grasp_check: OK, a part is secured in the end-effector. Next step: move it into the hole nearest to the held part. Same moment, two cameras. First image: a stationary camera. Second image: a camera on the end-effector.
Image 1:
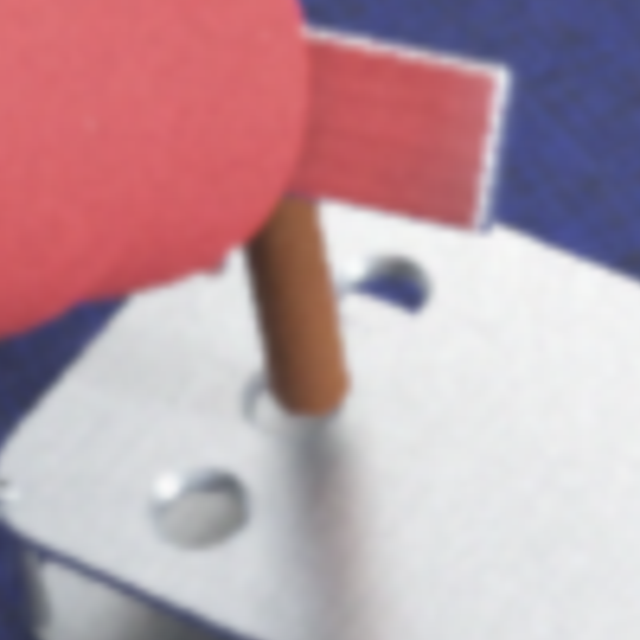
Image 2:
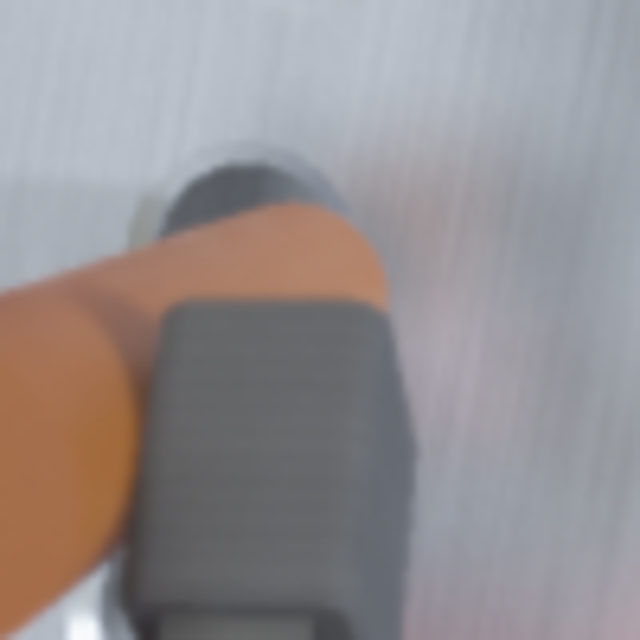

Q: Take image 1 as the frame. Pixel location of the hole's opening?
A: (292, 397)
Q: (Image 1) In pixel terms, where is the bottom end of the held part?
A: (310, 386)
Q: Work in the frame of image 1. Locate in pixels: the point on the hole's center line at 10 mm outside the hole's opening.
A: (284, 353)
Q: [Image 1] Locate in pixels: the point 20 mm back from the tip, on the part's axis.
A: (292, 293)
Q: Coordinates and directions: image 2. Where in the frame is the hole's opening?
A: (242, 262)
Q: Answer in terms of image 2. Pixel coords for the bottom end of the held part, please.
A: (293, 299)
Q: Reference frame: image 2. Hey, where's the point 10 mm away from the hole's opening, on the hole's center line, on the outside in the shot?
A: (214, 276)
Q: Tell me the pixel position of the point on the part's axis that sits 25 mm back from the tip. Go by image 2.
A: (215, 340)
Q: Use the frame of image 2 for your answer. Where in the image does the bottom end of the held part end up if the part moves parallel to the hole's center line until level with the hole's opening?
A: (307, 290)
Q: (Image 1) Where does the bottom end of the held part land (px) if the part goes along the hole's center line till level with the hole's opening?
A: (315, 412)
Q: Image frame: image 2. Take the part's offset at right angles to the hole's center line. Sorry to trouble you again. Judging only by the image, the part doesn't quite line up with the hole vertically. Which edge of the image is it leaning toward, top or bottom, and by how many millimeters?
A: Bottom, 2.0 mm
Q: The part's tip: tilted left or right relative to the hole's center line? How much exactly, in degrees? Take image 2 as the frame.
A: 1° right
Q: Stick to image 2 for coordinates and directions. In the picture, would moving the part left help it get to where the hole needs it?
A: Yes
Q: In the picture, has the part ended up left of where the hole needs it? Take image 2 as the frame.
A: No
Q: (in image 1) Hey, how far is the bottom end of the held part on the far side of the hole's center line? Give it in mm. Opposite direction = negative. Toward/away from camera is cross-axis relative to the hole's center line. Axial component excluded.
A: -4.0
